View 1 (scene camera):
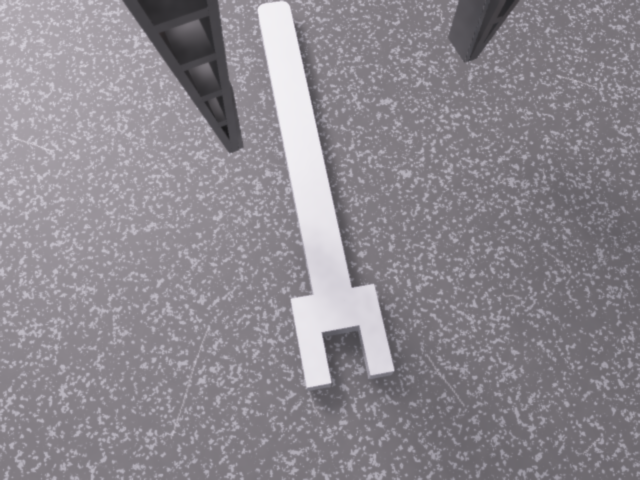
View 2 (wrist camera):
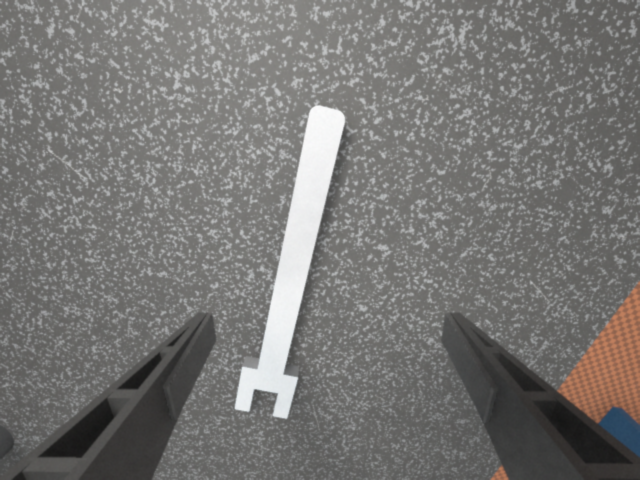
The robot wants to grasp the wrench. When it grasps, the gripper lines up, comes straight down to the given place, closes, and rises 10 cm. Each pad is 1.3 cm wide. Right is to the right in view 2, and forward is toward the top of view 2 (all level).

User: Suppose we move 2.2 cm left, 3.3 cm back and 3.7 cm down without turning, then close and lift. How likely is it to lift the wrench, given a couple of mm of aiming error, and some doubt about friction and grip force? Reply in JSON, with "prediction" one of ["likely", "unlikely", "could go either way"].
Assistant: {"prediction": "could go either way"}

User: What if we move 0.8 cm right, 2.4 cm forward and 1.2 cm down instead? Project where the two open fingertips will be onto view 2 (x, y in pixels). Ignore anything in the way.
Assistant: [235, 259] and [459, 258]

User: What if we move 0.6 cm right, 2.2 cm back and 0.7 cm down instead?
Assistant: [238, 357] and [442, 357]
